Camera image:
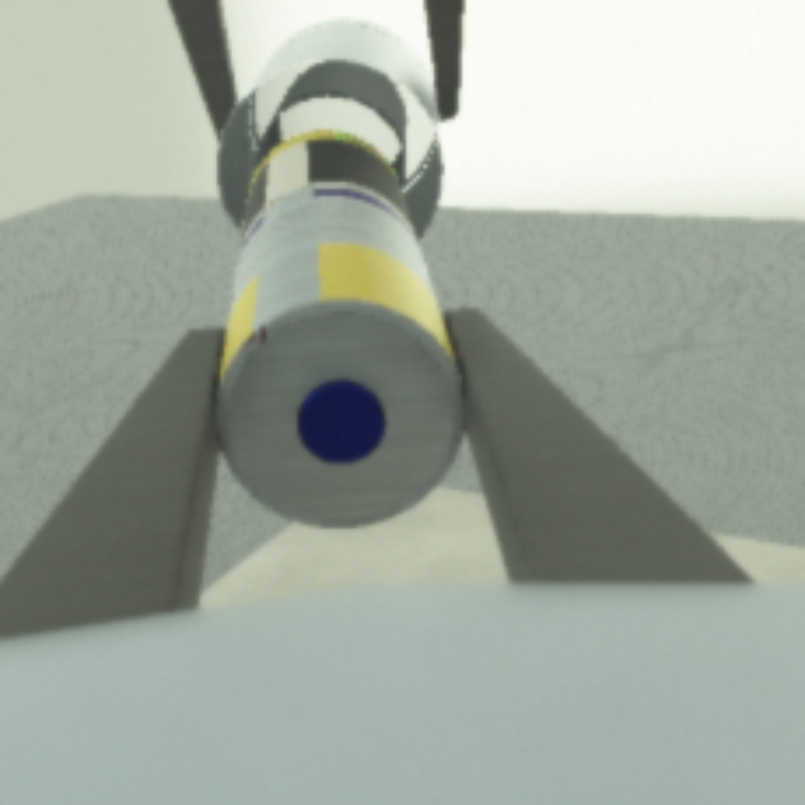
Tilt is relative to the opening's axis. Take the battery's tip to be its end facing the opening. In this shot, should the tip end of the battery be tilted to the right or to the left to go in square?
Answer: It should be tilted to the right.
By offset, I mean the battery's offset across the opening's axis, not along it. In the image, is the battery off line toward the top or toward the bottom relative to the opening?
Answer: Toward the bottom
